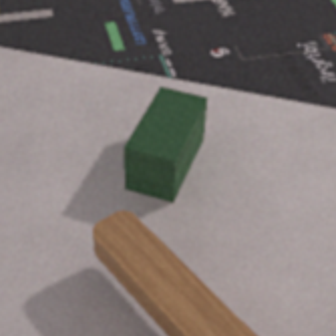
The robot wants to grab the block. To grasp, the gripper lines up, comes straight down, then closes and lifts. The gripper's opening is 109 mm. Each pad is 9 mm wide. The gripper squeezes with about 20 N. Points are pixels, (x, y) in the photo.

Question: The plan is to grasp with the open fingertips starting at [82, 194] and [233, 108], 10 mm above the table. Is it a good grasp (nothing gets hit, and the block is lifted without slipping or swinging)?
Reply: Yes
